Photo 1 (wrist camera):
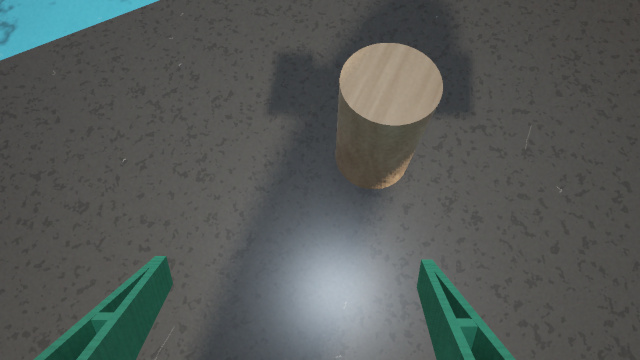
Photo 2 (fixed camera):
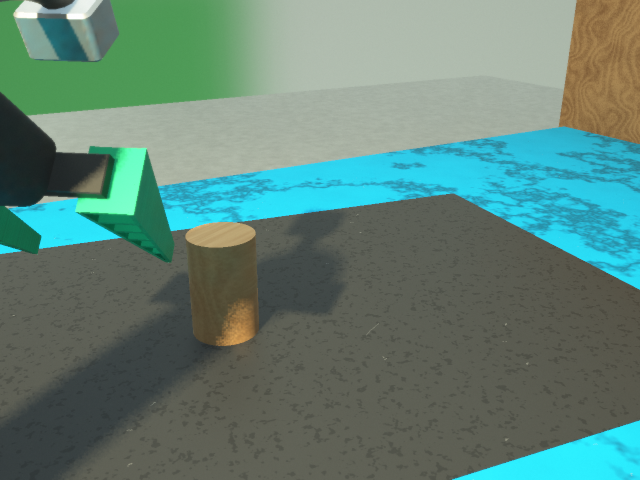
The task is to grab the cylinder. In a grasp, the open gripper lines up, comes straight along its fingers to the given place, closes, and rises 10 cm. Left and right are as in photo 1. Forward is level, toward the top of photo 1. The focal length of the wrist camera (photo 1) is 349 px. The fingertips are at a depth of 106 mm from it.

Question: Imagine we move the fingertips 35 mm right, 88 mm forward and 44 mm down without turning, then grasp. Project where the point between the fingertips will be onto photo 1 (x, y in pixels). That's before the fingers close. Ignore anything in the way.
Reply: (372, 113)

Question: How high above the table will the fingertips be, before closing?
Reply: 56 mm

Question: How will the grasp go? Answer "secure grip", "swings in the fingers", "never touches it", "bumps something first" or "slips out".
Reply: secure grip
